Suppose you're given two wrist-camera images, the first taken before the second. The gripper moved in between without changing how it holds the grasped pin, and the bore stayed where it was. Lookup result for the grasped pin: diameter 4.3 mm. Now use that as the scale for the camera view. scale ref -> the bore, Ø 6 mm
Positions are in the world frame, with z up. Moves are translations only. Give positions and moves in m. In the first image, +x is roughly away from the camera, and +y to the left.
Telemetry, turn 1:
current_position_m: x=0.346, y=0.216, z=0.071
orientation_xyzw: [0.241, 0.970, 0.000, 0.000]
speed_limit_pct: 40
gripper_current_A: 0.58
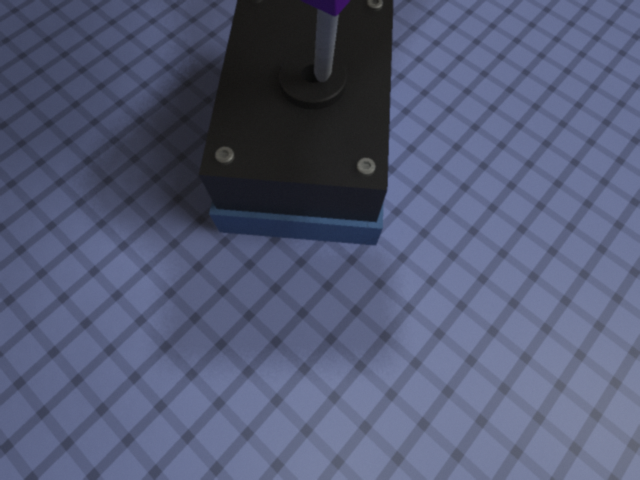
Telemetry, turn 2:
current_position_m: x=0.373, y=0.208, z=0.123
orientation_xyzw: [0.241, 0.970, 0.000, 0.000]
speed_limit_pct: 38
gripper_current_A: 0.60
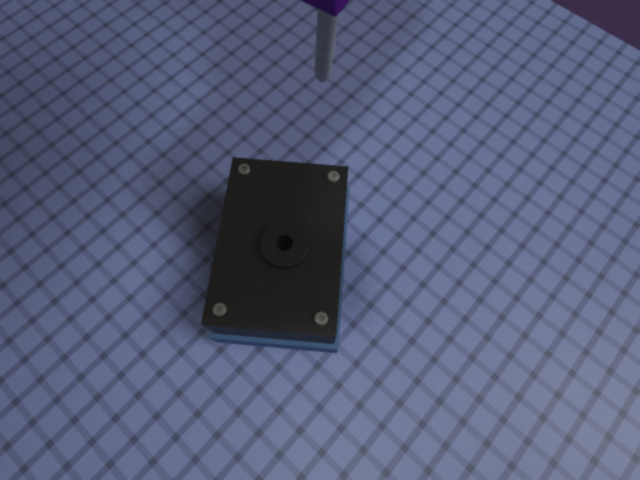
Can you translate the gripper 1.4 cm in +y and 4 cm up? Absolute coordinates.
x=0.373, y=0.222, z=0.163
